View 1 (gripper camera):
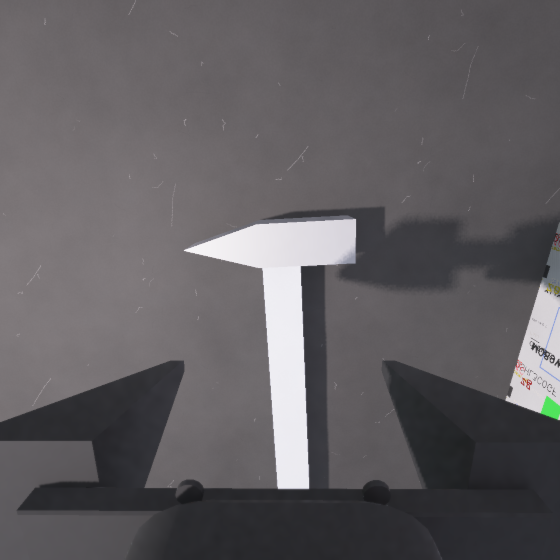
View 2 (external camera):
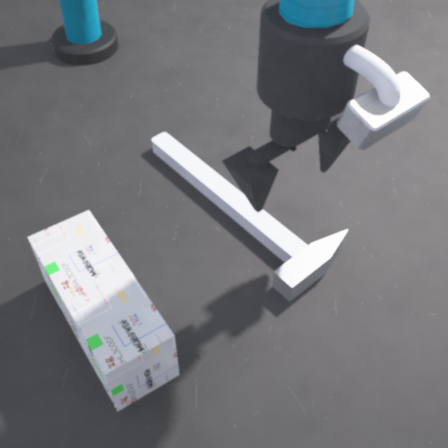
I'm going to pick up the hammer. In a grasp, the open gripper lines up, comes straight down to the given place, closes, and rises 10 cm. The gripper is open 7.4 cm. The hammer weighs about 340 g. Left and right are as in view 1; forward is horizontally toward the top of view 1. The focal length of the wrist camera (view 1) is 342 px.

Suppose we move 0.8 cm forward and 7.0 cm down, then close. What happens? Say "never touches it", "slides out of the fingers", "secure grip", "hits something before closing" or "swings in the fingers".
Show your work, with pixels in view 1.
Open fingertips: (218, 290) and (348, 290)
Their height above the table: 1.4 cm
Way in: clear.
The fingers overlap it by 0.3 cm from their tips.
Width at the pads: 2.0 cm
Once gripped, the pads press on it head-on.
Weight: about 340 g
Center of mass: (286, 272), 0.9 cm horizontally from the middle of where it's gripped
The pads can hold that.
Answer: secure grip
